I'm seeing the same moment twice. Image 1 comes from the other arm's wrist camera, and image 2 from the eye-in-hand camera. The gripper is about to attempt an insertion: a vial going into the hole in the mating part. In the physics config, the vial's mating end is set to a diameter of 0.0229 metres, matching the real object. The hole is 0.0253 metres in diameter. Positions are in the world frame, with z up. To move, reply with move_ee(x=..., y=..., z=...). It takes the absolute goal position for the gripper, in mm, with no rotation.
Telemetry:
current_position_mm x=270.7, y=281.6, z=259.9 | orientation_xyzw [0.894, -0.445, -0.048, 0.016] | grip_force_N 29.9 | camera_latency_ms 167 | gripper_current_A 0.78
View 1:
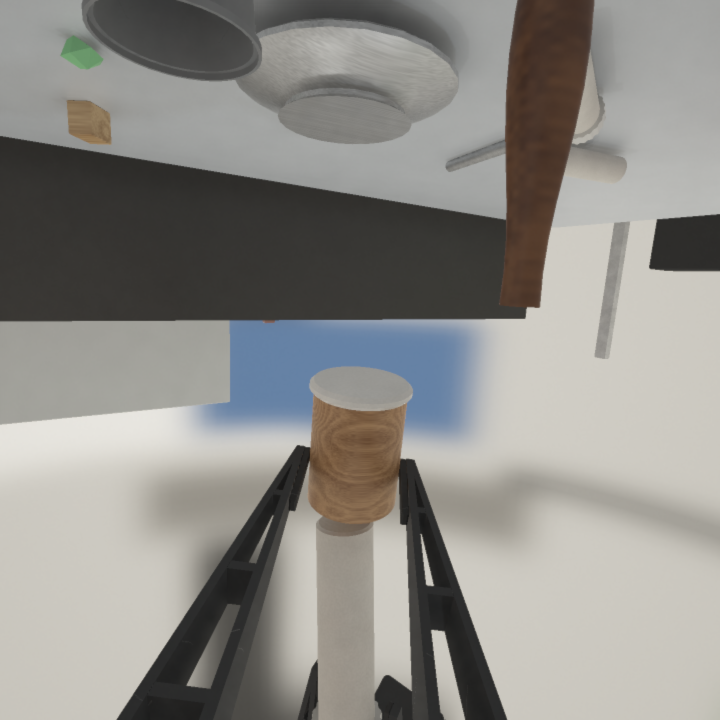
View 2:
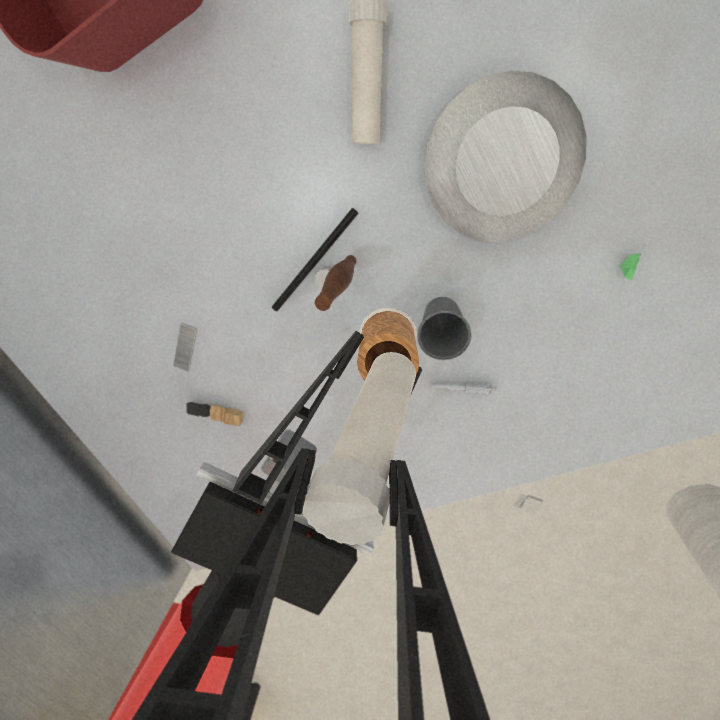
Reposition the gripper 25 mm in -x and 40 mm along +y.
move_ee(x=245.7, y=321.6, z=259.9)
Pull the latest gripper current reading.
0.78 A
